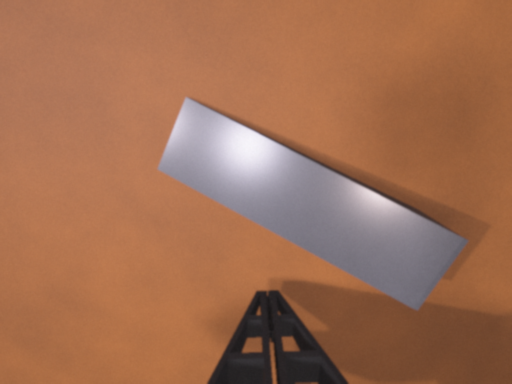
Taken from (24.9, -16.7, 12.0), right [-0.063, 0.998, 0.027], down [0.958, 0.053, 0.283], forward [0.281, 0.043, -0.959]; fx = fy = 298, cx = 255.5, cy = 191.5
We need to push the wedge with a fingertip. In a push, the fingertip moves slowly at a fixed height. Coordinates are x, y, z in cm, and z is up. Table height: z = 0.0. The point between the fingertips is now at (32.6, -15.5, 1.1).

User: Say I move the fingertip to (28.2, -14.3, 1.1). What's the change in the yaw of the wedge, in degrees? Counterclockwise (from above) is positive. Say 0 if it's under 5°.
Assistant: -22
